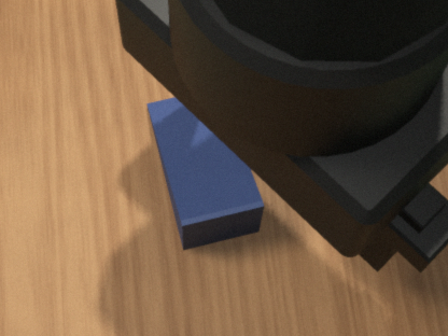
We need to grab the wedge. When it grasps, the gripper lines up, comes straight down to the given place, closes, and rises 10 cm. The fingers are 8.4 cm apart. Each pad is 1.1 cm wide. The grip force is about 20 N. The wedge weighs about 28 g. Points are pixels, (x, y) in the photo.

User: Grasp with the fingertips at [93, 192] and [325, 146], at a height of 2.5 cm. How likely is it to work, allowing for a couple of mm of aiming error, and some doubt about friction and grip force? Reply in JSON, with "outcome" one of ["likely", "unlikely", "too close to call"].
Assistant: {"outcome": "too close to call"}
